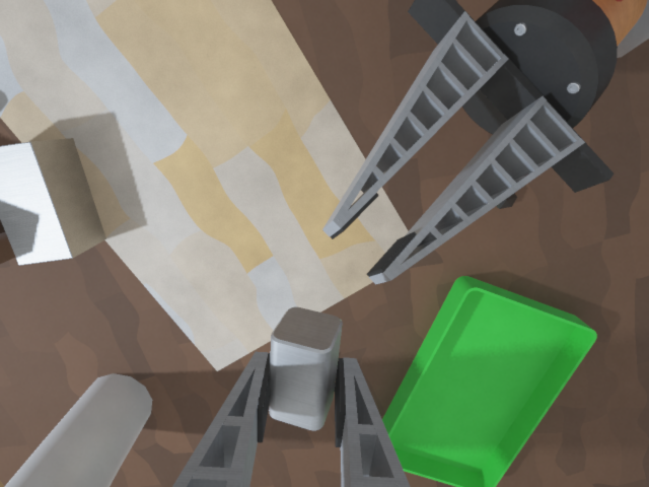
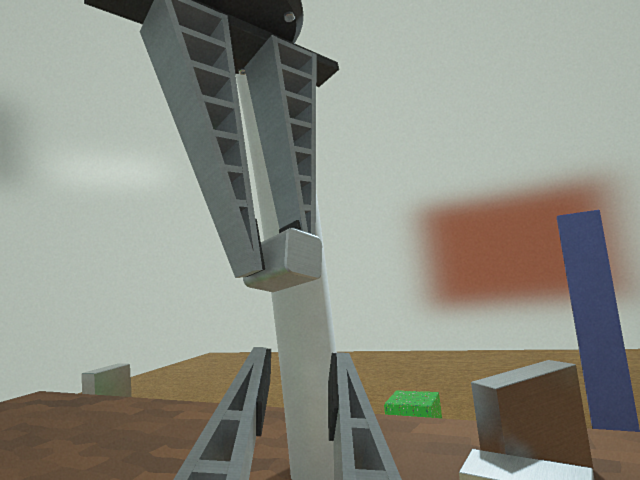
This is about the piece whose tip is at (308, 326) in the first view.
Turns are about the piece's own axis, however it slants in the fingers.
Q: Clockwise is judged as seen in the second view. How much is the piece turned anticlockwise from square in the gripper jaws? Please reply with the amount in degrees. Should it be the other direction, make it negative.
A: -16

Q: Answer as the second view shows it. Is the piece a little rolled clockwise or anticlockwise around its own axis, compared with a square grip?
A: Clockwise

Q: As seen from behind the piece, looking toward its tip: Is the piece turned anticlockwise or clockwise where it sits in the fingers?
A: Anticlockwise
